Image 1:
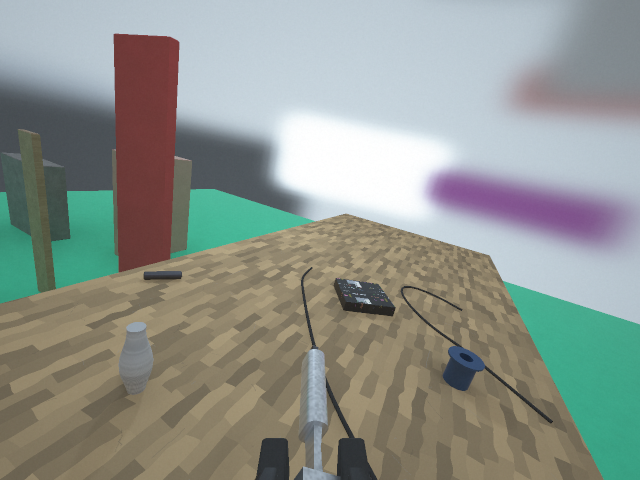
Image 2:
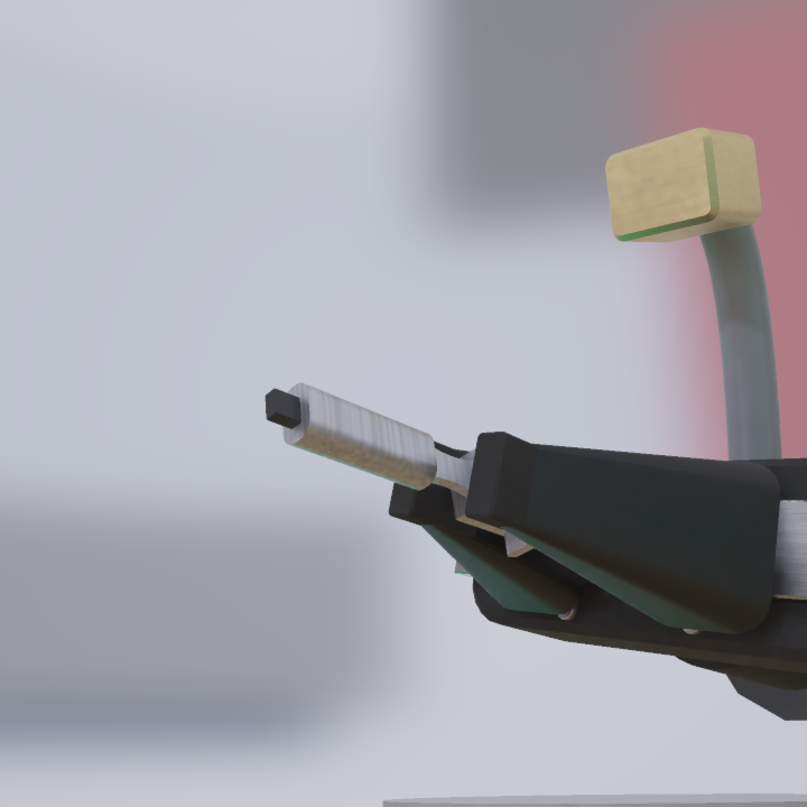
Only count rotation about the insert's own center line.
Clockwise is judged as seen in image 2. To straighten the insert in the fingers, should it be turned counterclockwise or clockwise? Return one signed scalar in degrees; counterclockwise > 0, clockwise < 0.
-25
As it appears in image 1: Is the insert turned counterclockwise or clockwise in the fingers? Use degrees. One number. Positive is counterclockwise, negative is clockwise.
-25
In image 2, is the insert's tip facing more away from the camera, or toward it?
Toward
